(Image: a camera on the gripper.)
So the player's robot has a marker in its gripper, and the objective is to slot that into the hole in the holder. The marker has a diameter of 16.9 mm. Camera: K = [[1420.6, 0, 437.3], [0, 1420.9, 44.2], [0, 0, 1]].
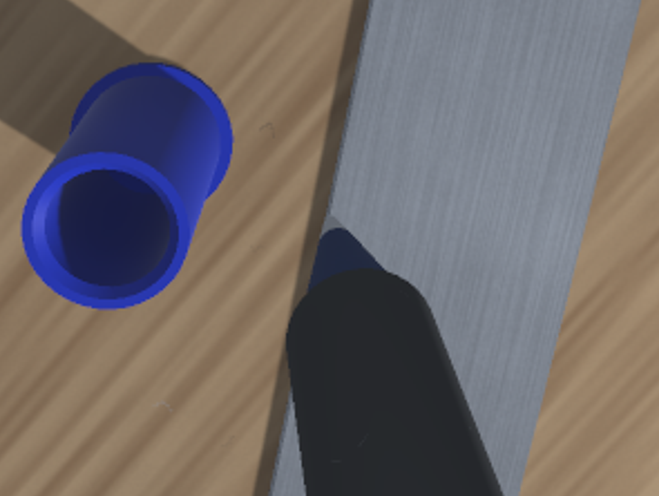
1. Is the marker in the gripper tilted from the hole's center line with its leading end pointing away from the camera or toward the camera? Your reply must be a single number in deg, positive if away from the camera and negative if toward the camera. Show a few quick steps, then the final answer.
Leading end at [330, 221]
50 mm back along its center line: [372, 381]
If it were straight, that would be at [317, 388]
The difference has a component of 19.7 px toward the camera
At about 8.85 px/mm, that's 19.7 / 8.85 = 2.2 mm
Its rear end leans asin(2.2 / 50) = 3° that way, so its leading end points away from the camera
Answer: 3
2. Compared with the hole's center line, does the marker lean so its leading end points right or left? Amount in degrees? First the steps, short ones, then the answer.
Leading end at [330, 221]
50 mm back along its center line: [372, 381]
If it were straight, that would be at [317, 388]
The difference has a component of 50.5 px right
At about 9.47 px/mm, that's 50.5 / 9.47 = 5.3 mm
Its rear end leans asin(5.3 / 50) = 6° that way, so its leading end points left
Answer: 6 deg left
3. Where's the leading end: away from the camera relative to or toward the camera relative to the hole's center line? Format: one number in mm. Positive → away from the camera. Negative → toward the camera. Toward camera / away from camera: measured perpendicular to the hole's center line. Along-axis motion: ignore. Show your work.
Leading end at [330, 221], hole at [105, 231]
Gap along the axis ≈ 8.1 mm
Pushed straight in, it lands at [332, 201]
Its miss has a component of 90.7 px toward the camera
Scale that way ≈ 6.55 px/mm
Offset = 90.7 / 6.55 = 13.8 mm
Answer: -13.8
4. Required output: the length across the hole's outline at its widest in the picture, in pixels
127
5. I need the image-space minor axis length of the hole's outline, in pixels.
117
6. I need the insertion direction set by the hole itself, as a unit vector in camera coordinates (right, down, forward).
[-0.05, -0.23, 0.97]
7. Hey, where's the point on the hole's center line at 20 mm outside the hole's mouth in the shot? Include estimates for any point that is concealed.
[77, 286]
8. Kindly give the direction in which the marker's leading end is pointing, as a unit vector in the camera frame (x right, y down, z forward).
[-0.16, -0.22, 0.96]
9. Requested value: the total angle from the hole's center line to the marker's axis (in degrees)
7
